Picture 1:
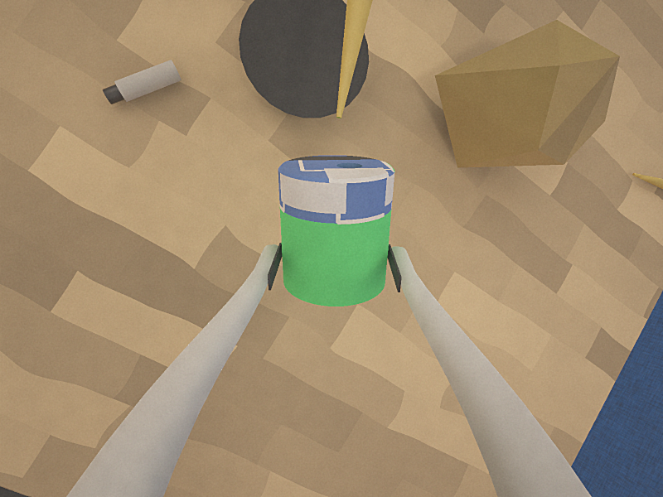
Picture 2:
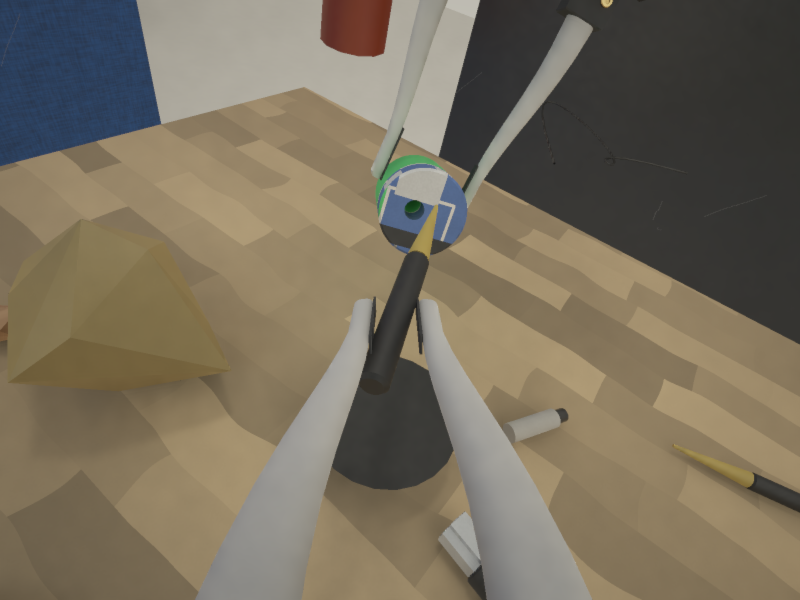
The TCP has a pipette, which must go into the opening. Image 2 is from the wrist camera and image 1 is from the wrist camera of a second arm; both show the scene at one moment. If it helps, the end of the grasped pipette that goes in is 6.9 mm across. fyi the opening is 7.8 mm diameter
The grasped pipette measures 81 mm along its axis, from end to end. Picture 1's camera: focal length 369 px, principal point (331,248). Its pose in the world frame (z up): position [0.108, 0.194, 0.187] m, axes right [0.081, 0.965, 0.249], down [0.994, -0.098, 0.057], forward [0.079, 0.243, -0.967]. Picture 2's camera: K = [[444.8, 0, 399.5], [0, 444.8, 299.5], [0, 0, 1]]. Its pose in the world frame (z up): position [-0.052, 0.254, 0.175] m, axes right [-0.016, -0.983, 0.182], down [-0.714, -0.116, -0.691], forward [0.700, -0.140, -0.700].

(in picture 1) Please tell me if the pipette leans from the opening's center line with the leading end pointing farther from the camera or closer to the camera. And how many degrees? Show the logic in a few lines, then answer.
If it were straight, the pipette would be seen about 85° from end-on
It's seen about 107° from end-on
Its rear end leans 107 - 85 = 22° farther from the camera, so its leading end points closer to the camera
So: 22° closer
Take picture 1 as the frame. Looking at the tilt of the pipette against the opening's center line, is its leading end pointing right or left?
left
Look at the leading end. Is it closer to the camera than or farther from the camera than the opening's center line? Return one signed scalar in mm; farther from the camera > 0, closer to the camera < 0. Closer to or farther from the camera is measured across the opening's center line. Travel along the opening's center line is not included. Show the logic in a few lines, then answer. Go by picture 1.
Picture 1: leading end at (338,117), opening at (349,165)
Picture 2: leading end at (436,206), opening at (414,210)
Let g be the gap along the axis, d the offset away from picture 1's camera, and s the offset to the right in picture 1
s ≈ -3.4 mm
In picture 1 it looks 12.4 mm out along the axis: 0.98 g + 0.21 d = 12.4
In picture 2 it looks 7.6 mm across the axis (right is positive): -0.78 d - 0.62 s = 7.6
Solving: g = 14.2 mm, d = -7.0 mm
So: -7.0
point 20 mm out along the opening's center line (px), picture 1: (352,93)
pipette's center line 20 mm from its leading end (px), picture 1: (352,42)
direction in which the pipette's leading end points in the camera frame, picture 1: [-0.18, 0.98, 0.03]
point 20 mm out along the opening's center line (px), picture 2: (420,224)
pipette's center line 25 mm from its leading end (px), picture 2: (422,245)
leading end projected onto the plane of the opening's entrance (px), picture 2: (430,197)
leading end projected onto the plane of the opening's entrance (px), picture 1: (337,170)
